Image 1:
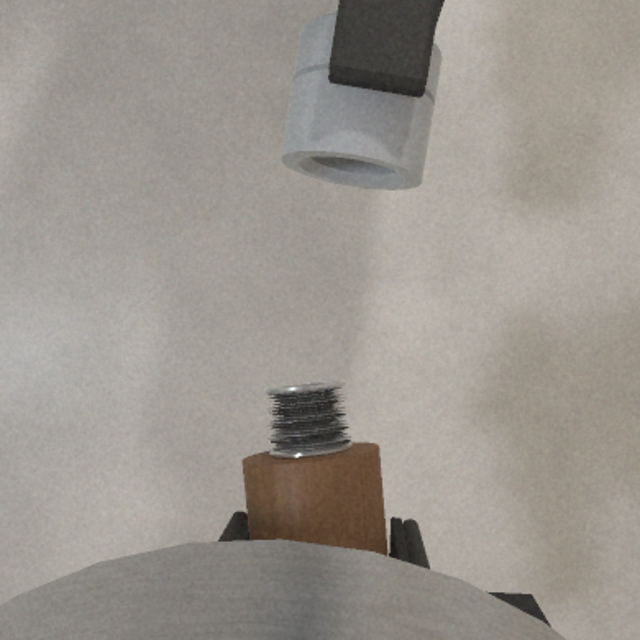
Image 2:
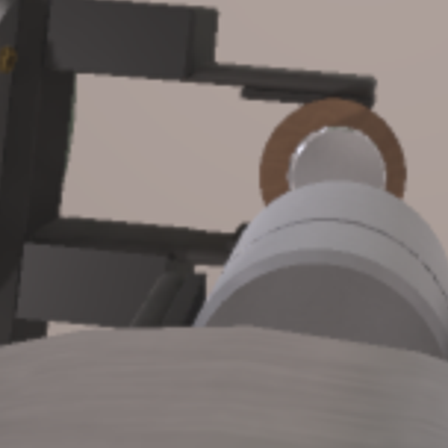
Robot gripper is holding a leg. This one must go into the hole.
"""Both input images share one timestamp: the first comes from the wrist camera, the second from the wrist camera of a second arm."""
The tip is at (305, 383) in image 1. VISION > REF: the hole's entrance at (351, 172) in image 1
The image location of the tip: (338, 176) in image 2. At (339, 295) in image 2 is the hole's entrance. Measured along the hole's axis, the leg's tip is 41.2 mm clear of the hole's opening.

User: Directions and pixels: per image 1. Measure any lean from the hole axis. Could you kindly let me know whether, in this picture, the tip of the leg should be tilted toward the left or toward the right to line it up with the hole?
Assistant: The tip should be tilted toward the right.
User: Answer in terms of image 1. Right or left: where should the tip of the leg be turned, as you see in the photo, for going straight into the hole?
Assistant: right
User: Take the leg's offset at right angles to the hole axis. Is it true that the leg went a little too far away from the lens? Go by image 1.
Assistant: No
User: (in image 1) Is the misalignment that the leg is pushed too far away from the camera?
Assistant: No
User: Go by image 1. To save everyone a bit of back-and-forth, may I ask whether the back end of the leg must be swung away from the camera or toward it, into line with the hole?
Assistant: Away
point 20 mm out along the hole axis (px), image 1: (335, 275)
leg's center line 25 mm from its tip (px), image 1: (317, 519)
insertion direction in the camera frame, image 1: [0.16, -0.99, -0.05]
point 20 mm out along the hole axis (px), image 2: (352, 238)
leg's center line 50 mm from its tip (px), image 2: (321, 168)
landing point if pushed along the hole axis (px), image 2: (307, 272)
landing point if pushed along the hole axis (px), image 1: (339, 165)
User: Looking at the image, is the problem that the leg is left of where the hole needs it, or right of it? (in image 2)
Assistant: It's left of it.
